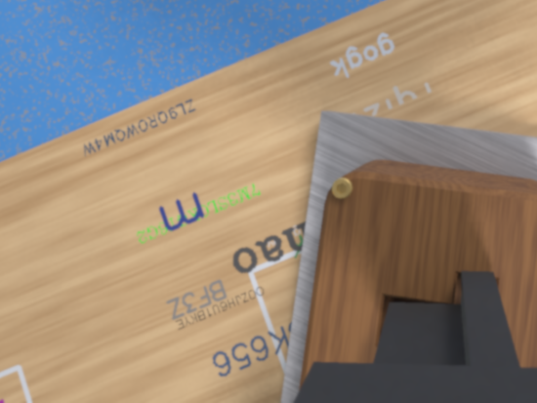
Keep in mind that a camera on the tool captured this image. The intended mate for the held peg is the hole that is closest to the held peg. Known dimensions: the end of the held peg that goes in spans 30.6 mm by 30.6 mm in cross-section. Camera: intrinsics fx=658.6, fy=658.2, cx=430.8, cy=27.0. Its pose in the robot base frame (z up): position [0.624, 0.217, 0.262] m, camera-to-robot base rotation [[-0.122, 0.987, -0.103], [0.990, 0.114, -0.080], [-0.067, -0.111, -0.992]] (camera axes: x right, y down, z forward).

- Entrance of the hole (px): (435, 328)
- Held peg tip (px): (440, 324)
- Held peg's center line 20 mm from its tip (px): (440, 350)
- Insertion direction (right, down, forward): [0.07, 0.11, 0.99]
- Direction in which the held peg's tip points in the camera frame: [0.02, 0.11, 0.99]
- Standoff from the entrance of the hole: 3.1 mm
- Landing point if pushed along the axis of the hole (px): (441, 320)

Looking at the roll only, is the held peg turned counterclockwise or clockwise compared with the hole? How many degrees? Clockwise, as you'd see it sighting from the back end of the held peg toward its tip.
Counterclockwise, 6 degrees

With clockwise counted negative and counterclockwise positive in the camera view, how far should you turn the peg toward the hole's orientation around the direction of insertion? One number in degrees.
-6°

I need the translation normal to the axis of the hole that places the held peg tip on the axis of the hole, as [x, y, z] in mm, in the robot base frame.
[2.5, -1.5, 0.0]

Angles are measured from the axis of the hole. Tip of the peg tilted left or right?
Left

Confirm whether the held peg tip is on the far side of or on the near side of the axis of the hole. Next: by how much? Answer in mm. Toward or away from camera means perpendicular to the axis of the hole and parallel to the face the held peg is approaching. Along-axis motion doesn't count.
Near side, 2.5 mm

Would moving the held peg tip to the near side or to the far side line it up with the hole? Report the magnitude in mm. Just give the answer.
Far side, 2.5 mm

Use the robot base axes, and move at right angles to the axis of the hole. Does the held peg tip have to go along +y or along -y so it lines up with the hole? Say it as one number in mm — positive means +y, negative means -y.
-1.5

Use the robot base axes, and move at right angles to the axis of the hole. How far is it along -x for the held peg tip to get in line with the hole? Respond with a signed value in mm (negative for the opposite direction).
-2.5

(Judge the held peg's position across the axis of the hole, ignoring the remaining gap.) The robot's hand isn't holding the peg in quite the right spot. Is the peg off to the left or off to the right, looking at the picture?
It's off to the right.

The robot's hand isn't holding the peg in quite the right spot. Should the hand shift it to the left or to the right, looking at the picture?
It should shift it to the left.

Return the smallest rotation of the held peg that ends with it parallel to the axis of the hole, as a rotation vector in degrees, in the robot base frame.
[3, 0, 0]

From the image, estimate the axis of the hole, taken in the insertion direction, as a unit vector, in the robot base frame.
[0.00, 0.00, -1.00]
